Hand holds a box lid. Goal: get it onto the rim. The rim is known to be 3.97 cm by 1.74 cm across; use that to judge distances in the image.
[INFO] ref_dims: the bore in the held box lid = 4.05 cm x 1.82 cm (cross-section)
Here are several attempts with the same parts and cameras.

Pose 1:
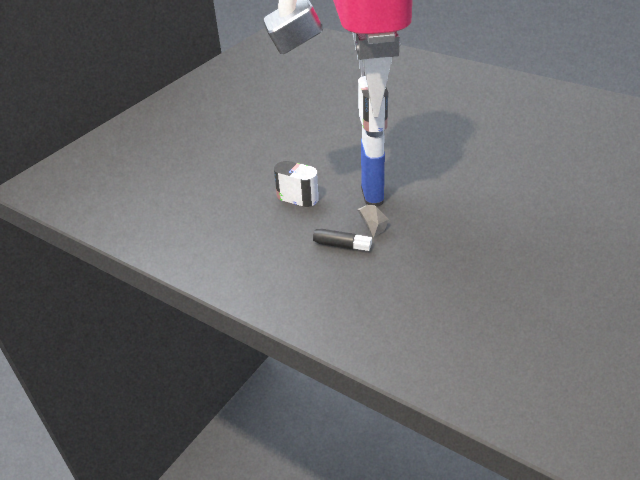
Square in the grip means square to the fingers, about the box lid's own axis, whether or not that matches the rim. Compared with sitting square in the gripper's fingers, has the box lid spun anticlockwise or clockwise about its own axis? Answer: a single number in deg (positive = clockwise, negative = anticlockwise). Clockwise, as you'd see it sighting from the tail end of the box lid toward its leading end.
0
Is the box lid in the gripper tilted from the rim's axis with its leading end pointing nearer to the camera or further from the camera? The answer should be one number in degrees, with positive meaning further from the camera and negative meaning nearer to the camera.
0
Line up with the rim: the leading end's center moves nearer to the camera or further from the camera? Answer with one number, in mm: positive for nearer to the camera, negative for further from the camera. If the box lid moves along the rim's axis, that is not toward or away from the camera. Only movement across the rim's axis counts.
0
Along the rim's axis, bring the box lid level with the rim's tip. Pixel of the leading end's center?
(372, 127)

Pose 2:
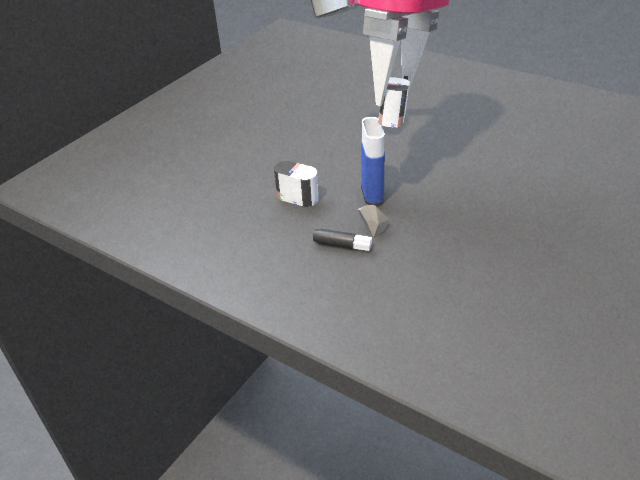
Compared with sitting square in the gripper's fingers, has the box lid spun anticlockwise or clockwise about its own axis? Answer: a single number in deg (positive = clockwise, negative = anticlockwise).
-23
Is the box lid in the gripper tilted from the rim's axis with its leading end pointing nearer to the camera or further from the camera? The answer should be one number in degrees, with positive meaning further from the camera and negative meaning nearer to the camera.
-12
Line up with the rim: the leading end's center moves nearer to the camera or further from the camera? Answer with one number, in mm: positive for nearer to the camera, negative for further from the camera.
4
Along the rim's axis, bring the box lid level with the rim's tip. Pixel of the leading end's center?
(391, 125)

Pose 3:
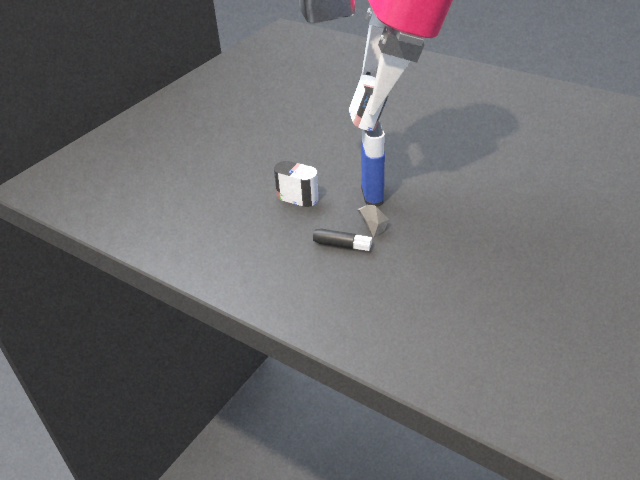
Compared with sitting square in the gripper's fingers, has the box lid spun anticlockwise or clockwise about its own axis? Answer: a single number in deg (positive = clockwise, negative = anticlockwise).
0
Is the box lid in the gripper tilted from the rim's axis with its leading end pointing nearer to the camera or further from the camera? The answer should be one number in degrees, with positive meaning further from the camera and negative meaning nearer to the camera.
-5
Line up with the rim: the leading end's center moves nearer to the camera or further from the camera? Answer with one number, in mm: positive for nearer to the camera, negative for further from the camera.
9
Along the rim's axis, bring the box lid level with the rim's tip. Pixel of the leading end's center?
(361, 122)

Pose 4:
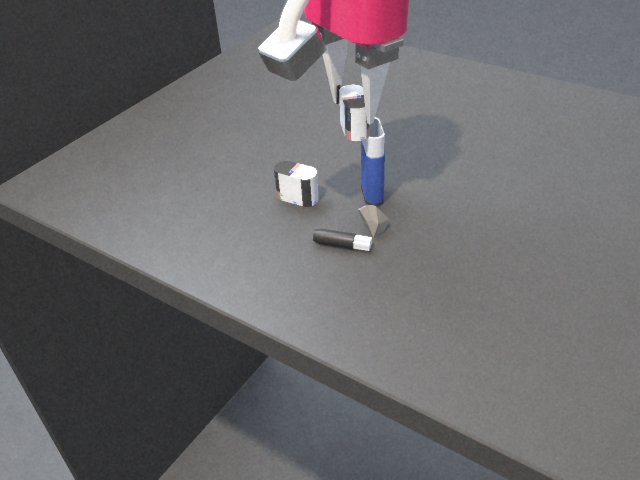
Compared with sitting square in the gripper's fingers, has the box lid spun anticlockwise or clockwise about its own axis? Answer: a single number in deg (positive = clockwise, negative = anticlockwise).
28
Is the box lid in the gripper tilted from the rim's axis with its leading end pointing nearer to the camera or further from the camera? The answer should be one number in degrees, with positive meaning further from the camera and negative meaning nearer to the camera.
0
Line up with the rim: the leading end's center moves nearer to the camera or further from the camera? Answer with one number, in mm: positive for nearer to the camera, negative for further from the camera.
-2
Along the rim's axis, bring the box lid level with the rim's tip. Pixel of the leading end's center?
(354, 128)

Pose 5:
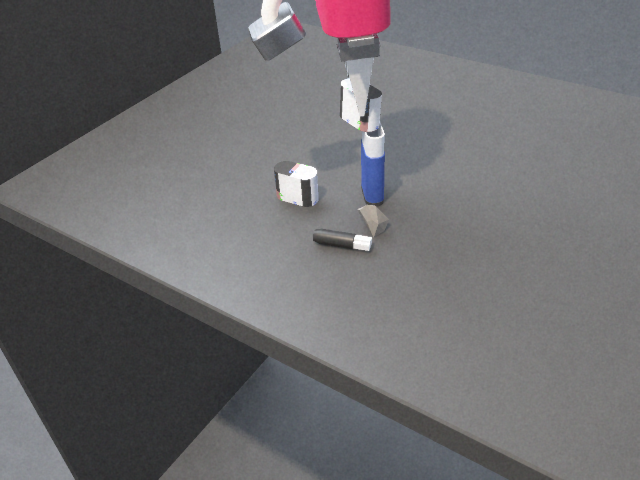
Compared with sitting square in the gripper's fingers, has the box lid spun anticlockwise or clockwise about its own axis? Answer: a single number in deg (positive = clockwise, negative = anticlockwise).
-31
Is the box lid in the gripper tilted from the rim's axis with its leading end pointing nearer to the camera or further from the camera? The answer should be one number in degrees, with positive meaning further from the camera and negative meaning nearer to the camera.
-1
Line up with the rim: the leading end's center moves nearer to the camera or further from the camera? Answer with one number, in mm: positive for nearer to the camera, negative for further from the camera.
11
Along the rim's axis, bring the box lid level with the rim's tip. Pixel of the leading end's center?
(359, 121)

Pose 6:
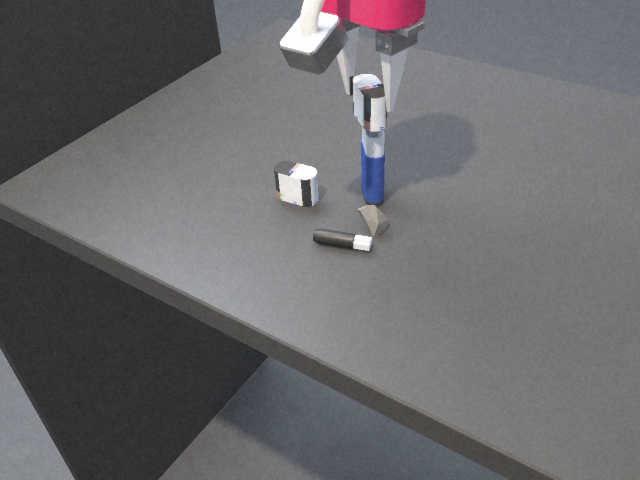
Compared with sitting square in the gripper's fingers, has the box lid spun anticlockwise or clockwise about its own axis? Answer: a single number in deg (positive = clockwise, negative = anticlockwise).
27
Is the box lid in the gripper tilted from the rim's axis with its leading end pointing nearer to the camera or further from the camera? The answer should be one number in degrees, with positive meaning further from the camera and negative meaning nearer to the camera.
2
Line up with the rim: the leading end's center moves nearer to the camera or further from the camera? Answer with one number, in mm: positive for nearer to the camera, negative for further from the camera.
-5
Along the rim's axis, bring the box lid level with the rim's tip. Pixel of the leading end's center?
(369, 130)

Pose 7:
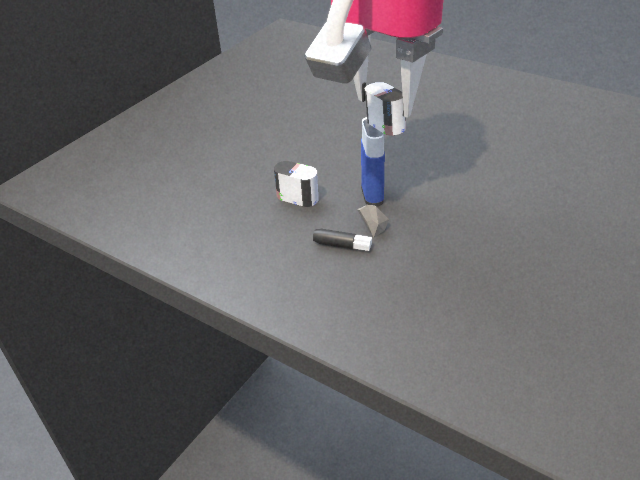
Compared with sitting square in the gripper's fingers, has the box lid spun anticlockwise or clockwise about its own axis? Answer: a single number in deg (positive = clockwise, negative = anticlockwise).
19
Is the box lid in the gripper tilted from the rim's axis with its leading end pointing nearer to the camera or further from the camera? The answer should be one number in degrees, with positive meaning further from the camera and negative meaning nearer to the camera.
-3
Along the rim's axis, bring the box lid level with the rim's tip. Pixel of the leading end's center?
(386, 127)

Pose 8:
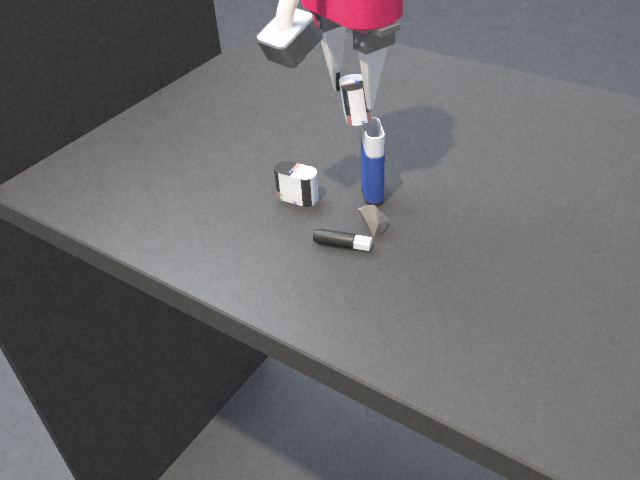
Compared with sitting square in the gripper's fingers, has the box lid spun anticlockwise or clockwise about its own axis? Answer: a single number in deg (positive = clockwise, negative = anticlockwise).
32
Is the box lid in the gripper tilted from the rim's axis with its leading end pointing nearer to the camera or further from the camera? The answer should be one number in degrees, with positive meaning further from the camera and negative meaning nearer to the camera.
-8
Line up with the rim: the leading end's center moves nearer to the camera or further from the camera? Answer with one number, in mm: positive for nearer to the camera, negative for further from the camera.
10
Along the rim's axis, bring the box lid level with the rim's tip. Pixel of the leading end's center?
(357, 122)
